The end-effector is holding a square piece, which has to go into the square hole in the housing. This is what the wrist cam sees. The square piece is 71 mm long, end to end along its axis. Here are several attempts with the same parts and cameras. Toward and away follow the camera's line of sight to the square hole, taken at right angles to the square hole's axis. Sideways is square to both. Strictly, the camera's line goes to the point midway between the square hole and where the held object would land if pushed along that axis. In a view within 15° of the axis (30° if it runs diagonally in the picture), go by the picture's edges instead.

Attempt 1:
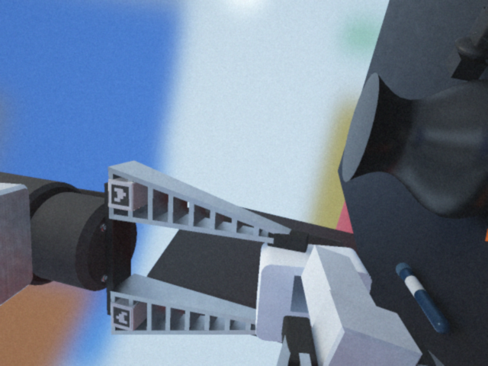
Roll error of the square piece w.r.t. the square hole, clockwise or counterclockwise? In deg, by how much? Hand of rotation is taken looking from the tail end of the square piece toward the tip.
clockwise, 15°
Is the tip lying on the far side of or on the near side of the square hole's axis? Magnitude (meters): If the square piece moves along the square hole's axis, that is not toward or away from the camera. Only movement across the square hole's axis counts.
near side, 0.014 m
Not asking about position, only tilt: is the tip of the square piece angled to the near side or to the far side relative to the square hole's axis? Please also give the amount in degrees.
0°
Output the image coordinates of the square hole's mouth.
[312, 295]
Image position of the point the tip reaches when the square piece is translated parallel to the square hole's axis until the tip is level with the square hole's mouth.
[324, 265]
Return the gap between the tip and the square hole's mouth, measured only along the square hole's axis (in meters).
0.000 m

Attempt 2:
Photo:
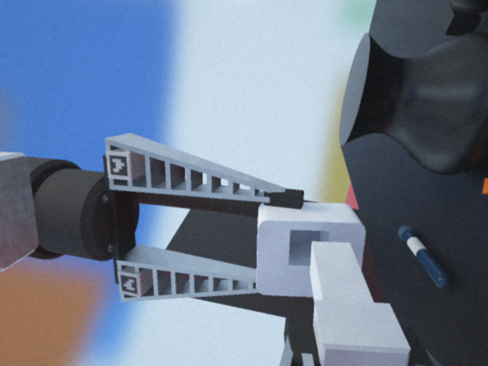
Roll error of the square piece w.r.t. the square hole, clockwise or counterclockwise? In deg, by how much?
counterclockwise, 1°
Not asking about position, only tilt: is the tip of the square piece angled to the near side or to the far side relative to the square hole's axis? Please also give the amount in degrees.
near side, 2°
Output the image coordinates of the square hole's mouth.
[308, 248]
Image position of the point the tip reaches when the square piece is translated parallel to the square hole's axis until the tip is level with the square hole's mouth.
[325, 247]
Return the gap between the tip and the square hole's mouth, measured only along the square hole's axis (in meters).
0.011 m

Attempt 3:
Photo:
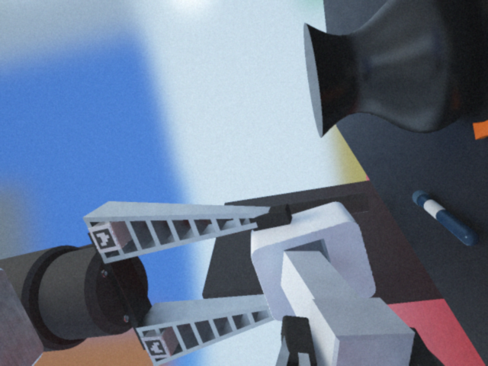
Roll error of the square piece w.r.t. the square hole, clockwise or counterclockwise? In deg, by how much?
clockwise, 23°
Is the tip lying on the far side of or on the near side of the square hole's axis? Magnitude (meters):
0.000 m
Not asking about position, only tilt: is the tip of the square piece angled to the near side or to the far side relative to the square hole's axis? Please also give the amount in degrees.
0°
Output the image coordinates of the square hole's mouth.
[309, 262]
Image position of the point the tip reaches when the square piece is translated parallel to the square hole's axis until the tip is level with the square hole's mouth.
[299, 265]
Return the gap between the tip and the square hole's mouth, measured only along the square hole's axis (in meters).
0.003 m

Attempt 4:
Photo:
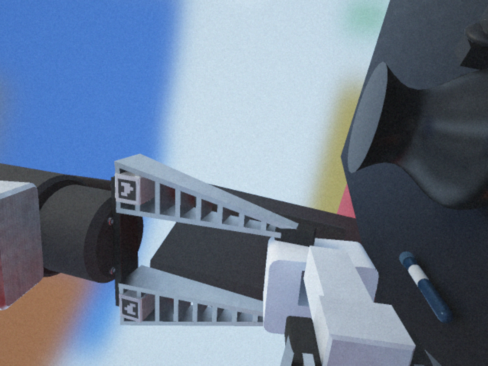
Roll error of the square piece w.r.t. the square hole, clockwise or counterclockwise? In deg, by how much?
clockwise, 3°
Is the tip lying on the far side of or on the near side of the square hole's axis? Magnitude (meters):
near side, 0.015 m
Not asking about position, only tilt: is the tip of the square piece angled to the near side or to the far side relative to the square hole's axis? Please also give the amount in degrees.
far side, 1°
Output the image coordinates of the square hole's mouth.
[319, 290]
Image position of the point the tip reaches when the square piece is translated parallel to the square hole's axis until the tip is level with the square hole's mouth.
[323, 262]
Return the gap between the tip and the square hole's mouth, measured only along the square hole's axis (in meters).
0.002 m

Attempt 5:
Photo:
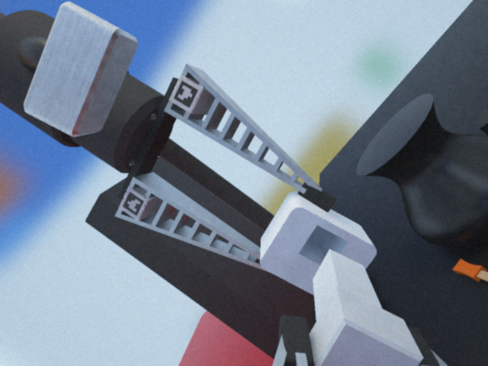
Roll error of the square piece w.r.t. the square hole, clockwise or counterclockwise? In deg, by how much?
counterclockwise, 4°
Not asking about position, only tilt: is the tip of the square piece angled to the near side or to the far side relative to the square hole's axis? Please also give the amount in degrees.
far side, 7°
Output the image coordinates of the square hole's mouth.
[323, 247]
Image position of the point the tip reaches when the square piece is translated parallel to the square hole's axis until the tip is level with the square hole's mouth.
[328, 247]
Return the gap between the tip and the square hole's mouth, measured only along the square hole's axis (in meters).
0.027 m

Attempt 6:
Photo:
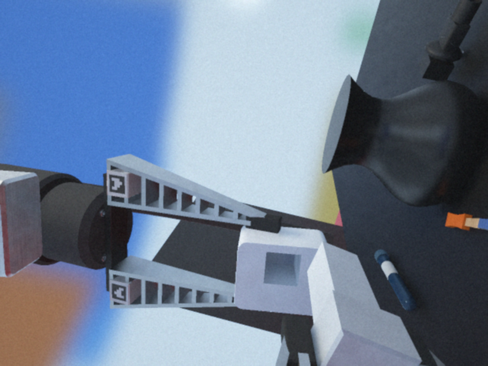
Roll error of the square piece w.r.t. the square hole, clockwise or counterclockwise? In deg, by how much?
clockwise, 17°
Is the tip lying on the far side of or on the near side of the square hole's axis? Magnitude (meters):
near side, 0.013 m
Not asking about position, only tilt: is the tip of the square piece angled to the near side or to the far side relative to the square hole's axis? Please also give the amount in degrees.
near side, 1°
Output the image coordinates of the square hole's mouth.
[282, 269]
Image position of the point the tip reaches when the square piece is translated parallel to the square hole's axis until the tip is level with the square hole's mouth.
[322, 239]
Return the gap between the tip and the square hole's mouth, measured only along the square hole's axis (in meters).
0.029 m

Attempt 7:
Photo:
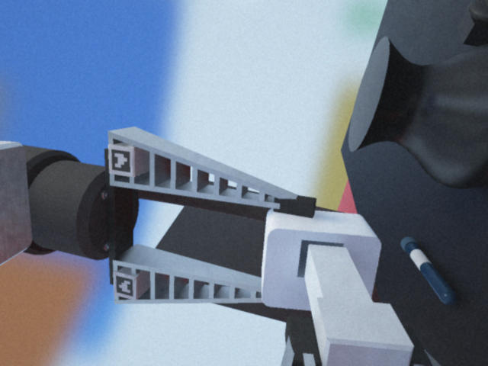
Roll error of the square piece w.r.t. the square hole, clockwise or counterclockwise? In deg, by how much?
0°
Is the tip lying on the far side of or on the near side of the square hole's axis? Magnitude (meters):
far side, 0.001 m
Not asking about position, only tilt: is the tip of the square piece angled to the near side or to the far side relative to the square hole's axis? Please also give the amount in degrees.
0°
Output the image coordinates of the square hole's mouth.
[320, 260]
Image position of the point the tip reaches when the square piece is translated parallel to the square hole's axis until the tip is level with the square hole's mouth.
[324, 261]
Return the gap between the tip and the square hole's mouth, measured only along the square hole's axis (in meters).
0.000 m

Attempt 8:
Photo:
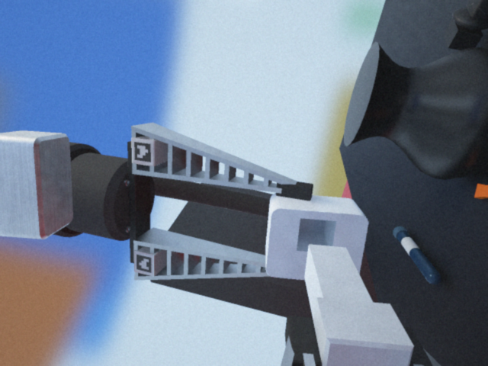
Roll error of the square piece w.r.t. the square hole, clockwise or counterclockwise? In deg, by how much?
0°
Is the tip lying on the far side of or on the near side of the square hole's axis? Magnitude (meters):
0.000 m
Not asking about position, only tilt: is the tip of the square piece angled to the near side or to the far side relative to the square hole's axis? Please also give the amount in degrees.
0°
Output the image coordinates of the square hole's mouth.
[316, 236]
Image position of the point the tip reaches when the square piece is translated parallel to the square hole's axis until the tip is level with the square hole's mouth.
[316, 236]
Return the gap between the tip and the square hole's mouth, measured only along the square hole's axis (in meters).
0.030 m
